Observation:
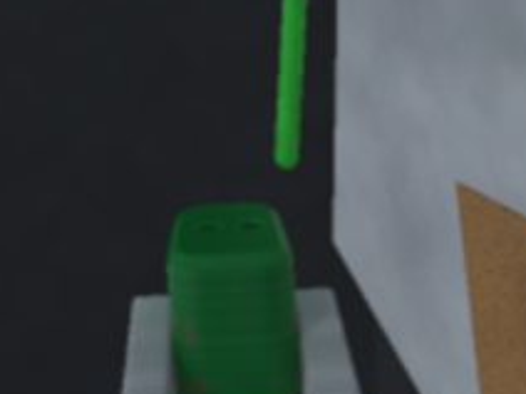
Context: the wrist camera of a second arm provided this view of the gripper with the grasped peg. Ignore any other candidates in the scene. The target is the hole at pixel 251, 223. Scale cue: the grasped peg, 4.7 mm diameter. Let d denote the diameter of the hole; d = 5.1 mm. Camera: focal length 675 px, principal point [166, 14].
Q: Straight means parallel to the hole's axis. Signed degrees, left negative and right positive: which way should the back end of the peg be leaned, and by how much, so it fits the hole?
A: -7°

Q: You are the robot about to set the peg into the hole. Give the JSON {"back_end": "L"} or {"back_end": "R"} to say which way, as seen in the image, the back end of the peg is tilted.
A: {"back_end": "R"}

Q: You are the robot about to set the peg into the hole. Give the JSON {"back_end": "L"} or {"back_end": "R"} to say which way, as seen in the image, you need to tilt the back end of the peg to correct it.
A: {"back_end": "L"}

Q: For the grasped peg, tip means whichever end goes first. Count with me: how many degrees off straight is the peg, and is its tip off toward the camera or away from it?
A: 5 degrees, away from the camera.

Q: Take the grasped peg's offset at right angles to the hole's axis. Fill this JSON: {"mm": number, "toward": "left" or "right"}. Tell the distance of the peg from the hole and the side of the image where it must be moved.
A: {"mm": 8.3, "toward": "left"}
